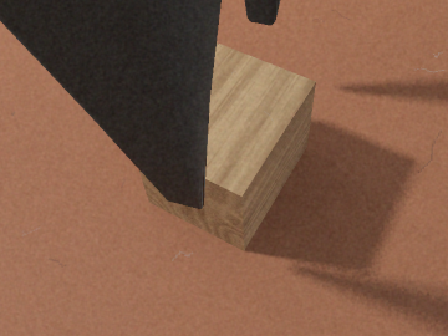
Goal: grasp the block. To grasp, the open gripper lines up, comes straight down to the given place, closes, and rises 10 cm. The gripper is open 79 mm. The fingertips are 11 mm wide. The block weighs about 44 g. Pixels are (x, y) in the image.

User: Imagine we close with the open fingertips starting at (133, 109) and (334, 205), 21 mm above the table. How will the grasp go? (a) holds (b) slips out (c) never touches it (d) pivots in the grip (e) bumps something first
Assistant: a
